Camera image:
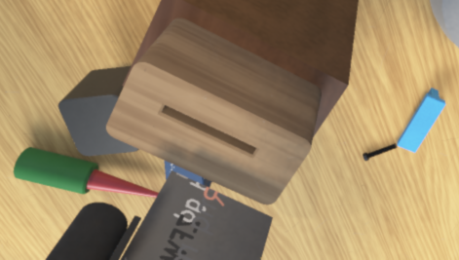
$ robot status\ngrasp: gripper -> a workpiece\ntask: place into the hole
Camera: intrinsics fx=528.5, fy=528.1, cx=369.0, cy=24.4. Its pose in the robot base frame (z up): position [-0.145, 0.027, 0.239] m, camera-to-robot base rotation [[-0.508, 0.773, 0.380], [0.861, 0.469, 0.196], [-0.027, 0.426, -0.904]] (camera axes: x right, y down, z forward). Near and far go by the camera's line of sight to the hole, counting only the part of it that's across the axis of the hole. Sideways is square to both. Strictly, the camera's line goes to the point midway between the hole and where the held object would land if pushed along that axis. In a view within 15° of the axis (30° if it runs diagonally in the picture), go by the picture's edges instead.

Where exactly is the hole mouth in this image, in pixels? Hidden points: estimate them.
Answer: x=209, y=131
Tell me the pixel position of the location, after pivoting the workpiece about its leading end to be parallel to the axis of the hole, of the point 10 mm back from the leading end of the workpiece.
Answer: x=207, y=232
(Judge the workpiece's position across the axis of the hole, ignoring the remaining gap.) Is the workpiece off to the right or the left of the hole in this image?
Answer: The right
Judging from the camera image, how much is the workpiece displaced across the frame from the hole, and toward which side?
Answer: 8.6 mm toward the right
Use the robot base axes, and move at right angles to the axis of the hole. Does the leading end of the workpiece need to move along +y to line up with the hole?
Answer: No
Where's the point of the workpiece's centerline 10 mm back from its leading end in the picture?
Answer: x=206, y=232
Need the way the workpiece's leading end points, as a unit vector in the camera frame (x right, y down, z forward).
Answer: [0.04, -0.41, 0.91]
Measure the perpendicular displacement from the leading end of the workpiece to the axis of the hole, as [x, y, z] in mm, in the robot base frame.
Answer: [0.4, -8.6, 0.0]
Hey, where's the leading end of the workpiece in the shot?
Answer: x=221, y=196
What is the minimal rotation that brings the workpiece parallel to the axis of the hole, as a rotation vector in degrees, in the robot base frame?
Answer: [-1, 1, 0]
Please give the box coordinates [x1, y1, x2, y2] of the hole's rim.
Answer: [160, 106, 256, 156]
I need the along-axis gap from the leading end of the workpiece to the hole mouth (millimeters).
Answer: 17.6 mm
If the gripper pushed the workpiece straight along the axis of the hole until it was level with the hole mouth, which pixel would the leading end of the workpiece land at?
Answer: x=241, y=145
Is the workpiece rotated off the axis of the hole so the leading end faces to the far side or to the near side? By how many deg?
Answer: Far side, 1 deg
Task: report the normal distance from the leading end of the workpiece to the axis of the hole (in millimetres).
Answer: 8.6 mm
